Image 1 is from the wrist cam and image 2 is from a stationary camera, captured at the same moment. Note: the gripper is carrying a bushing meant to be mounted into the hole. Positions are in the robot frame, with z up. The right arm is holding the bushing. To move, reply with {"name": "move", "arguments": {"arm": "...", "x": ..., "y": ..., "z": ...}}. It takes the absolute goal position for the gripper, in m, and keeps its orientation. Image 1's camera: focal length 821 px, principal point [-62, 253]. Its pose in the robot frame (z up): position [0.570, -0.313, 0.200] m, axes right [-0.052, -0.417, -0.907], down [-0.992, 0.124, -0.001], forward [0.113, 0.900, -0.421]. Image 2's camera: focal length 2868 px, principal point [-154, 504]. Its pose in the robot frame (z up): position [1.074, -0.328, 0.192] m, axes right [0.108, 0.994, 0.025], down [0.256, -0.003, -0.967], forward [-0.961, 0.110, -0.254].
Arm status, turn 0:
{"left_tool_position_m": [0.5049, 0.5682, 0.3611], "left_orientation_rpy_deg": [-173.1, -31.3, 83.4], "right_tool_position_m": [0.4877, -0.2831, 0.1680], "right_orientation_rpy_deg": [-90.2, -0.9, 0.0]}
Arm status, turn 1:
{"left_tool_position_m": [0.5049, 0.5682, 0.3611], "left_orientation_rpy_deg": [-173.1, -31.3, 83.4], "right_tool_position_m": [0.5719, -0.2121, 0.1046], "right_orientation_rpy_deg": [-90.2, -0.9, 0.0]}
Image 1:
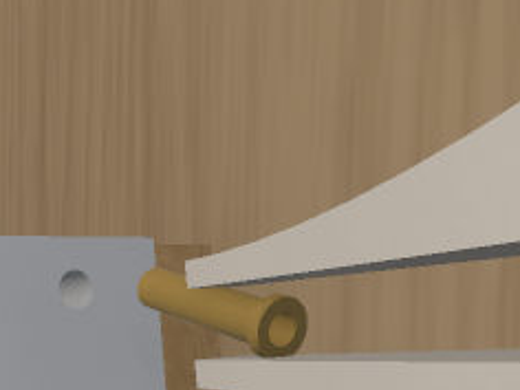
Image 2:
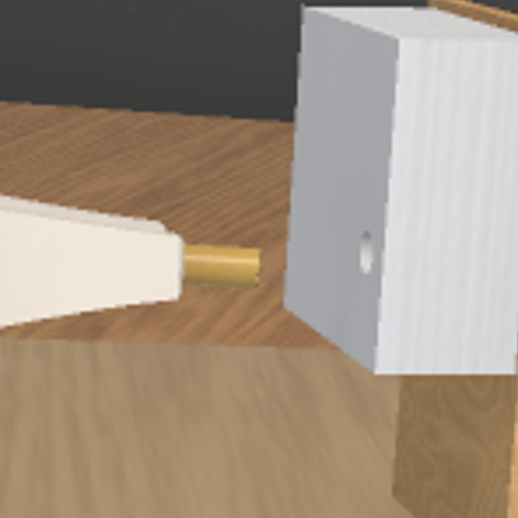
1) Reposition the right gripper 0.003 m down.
{"name": "move", "arguments": {"arm": "right", "x": 0.5719, "y": -0.2121, "z": 0.1016}}

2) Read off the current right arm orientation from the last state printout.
[-90.2, -0.9, 0.0]
